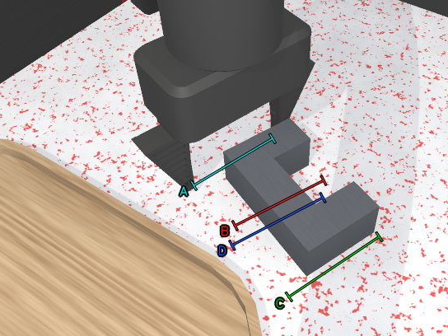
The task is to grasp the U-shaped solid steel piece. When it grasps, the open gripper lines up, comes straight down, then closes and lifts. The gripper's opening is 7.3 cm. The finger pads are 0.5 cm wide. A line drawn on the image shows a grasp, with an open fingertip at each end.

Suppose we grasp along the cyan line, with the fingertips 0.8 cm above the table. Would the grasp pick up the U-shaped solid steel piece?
No
